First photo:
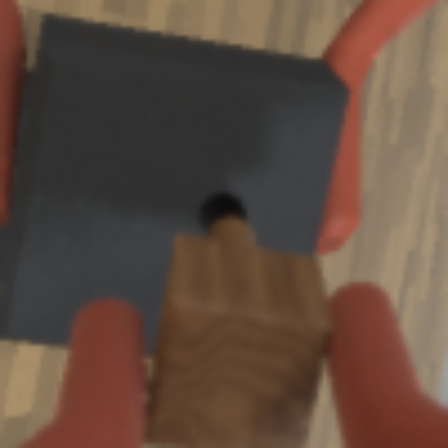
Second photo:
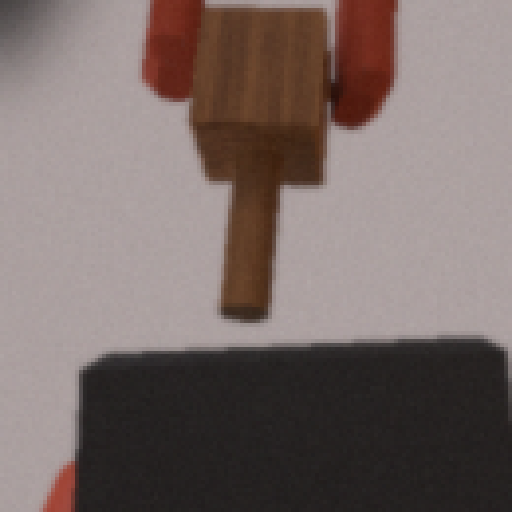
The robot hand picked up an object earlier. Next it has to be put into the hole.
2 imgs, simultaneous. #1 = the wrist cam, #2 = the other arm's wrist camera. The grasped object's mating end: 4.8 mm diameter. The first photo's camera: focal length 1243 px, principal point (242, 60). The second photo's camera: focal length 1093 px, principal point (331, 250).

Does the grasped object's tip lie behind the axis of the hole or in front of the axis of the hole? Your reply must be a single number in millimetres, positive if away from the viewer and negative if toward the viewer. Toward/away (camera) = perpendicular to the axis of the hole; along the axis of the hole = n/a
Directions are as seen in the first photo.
0.0

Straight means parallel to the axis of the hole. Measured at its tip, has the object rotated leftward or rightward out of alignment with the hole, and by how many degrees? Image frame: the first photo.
Rightward, 6°

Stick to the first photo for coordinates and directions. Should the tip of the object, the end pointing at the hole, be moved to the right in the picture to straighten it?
No
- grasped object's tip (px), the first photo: (230, 240)
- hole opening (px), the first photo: (222, 215)
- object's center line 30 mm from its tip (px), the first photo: (237, 387)
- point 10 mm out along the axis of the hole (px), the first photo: (234, 250)
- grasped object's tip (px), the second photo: (244, 314)
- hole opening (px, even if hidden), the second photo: (244, 390)
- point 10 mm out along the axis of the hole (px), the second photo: (243, 286)
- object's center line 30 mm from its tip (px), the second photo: (270, 40)
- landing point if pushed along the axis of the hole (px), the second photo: (244, 390)
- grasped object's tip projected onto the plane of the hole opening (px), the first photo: (222, 215)

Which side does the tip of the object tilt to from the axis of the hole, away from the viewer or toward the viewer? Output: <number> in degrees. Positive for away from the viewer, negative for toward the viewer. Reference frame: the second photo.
-1

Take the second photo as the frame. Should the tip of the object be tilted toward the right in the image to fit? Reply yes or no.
yes

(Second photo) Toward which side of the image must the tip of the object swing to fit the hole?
Right
